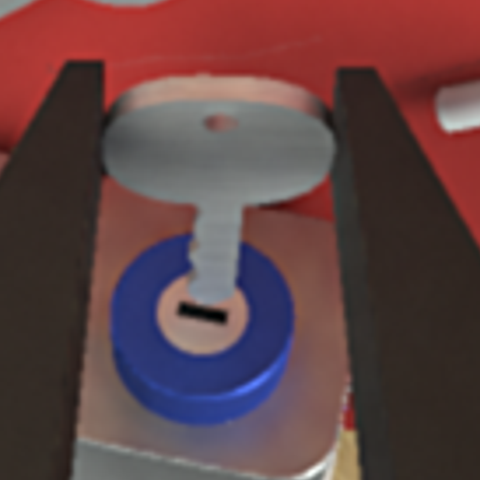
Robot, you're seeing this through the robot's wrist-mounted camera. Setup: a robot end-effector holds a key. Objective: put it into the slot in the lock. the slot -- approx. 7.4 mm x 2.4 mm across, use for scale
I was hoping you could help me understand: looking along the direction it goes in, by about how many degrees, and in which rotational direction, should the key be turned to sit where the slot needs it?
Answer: 11° clockwise

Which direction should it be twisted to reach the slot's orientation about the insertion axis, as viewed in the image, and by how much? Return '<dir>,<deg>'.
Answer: clockwise,11

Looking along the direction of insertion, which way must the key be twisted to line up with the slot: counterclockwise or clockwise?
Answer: clockwise
